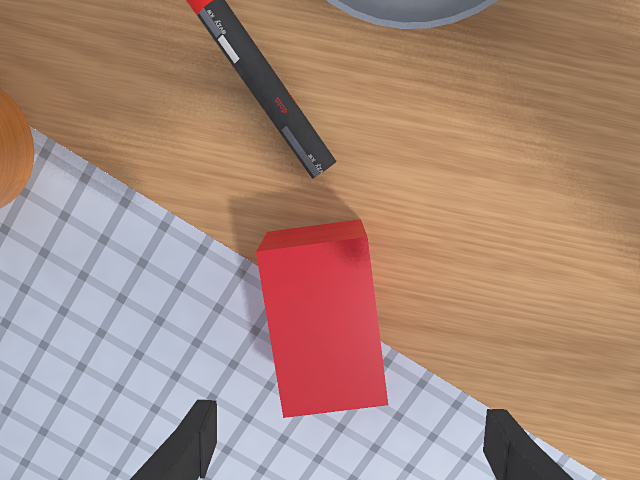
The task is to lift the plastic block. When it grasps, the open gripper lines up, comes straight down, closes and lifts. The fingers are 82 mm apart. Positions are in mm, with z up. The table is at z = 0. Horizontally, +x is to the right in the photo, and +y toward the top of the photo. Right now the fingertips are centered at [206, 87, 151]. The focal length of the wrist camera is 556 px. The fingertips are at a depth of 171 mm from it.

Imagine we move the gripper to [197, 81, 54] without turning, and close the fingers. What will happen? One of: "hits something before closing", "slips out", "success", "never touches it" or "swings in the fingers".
never touches it

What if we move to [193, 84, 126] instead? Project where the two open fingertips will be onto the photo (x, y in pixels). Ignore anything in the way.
[193, 392] and [426, 399]

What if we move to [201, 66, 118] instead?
[222, 427] and [442, 434]
